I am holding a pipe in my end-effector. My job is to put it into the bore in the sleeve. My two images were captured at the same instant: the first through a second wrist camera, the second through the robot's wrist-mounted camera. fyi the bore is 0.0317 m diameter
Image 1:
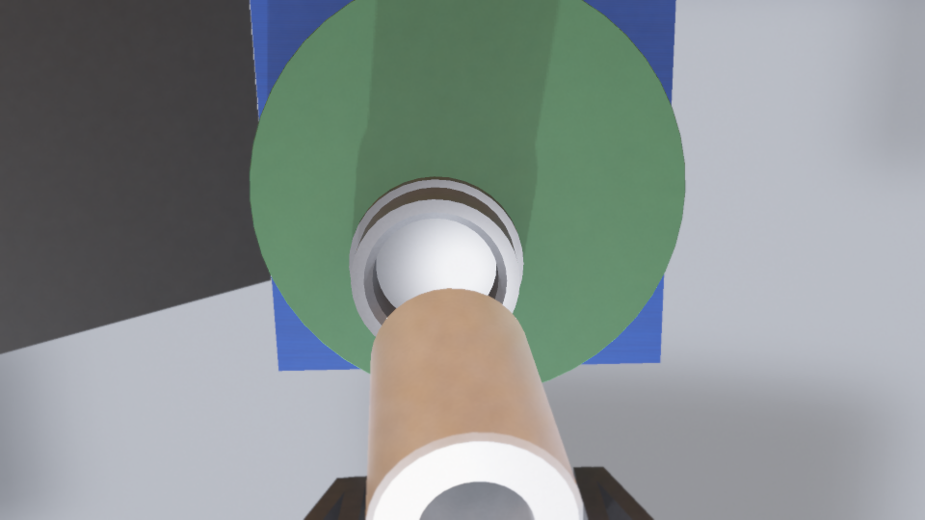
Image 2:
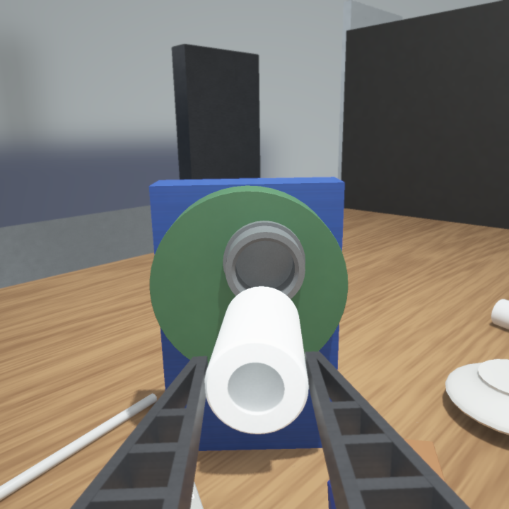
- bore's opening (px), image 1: (435, 282)
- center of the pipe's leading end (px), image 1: (450, 362)
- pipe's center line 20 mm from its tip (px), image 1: (458, 414)
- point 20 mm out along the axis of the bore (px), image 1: (434, 308)
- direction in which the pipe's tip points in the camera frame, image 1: [-0.08, -0.34, 0.94]
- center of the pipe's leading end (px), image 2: (261, 322)
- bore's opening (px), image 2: (265, 270)
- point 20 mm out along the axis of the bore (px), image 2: (266, 283)
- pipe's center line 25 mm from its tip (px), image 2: (259, 348)
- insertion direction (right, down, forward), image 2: [-0.01, -0.27, 0.96]
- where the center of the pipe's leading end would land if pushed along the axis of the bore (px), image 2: (258, 275)
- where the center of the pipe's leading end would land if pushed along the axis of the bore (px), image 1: (450, 271)
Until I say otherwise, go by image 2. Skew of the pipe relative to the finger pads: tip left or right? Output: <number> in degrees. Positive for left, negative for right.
-4
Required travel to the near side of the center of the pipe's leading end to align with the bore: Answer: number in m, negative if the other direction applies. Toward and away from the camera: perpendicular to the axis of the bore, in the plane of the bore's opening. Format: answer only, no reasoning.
0.0023
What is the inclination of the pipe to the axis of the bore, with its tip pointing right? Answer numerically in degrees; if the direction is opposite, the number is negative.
3
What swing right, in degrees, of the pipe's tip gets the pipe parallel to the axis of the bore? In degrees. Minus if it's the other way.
-3
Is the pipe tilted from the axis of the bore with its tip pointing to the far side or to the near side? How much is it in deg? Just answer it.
4° to the far side
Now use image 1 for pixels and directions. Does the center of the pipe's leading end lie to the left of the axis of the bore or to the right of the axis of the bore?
right
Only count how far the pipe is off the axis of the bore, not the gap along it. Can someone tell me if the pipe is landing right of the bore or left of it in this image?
It's landing right of it.
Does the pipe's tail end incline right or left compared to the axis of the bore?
right
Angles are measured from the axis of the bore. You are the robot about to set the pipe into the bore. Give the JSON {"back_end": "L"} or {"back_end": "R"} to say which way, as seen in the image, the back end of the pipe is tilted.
{"back_end": "R"}
